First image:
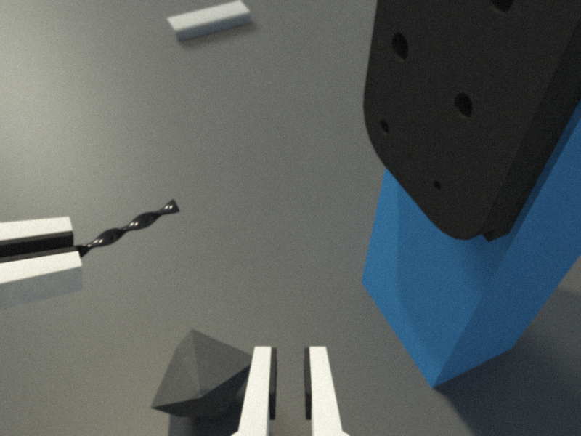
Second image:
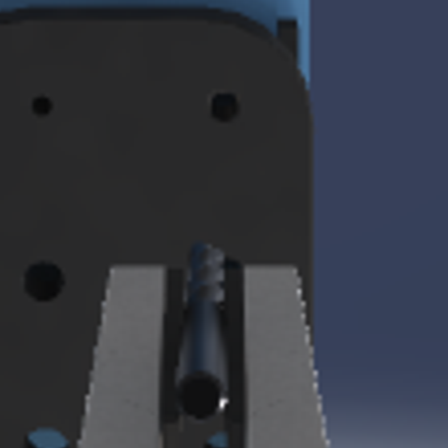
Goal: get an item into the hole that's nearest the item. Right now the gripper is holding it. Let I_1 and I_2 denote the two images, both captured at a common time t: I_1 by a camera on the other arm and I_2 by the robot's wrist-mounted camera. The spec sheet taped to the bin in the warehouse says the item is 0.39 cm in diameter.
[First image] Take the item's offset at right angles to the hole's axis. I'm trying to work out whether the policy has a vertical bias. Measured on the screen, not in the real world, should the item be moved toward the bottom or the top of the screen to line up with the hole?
Top

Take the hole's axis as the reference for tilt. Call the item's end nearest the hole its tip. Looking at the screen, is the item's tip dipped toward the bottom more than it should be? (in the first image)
No

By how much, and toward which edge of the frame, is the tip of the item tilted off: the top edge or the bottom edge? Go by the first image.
7° toward the top edge

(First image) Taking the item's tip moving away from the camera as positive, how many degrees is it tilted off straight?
-7°

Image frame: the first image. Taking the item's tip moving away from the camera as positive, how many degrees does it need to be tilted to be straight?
7°

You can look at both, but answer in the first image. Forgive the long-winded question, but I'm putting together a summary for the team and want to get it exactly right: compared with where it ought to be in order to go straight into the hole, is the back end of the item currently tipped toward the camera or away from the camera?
Away
